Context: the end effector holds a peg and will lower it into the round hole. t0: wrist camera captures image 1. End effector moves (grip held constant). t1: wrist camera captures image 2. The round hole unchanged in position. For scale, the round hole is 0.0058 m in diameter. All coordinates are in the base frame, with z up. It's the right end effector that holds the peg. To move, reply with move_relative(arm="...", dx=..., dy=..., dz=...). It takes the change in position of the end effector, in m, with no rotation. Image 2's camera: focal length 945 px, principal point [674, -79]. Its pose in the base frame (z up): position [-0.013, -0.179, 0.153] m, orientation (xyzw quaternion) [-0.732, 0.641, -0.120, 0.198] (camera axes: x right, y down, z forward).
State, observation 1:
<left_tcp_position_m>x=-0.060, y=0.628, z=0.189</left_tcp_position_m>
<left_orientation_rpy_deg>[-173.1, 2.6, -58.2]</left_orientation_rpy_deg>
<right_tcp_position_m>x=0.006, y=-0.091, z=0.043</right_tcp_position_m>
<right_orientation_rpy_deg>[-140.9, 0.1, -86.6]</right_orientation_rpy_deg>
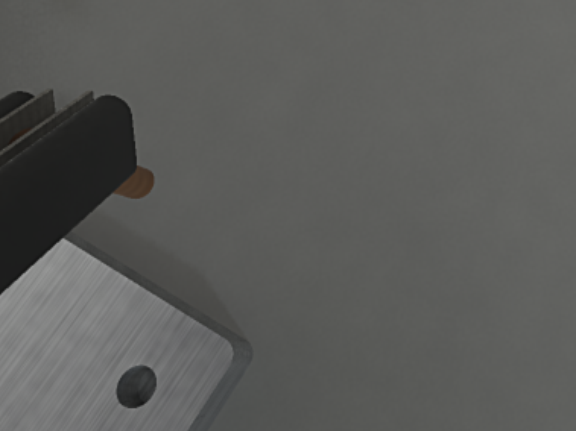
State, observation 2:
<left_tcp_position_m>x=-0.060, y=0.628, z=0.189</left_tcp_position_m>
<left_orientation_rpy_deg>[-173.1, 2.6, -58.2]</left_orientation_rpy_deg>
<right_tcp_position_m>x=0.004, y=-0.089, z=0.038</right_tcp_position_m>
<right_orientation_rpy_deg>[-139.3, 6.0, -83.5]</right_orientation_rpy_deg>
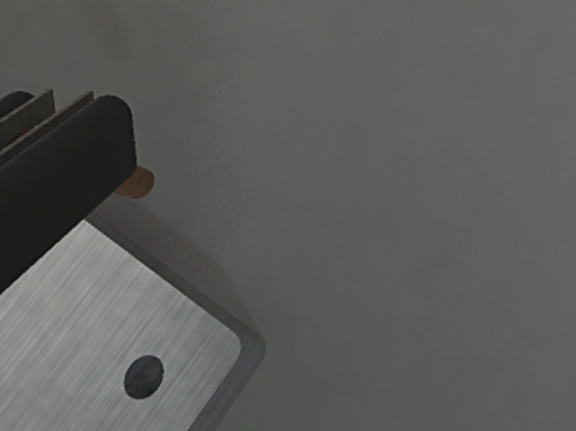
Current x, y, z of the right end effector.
x=0.004, y=-0.089, z=0.038

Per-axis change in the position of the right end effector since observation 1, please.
x=-0.002, y=0.002, z=-0.005

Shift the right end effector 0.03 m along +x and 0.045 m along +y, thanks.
move_relative(arm="right", dx=0.030, dy=0.045, dz=0.000)
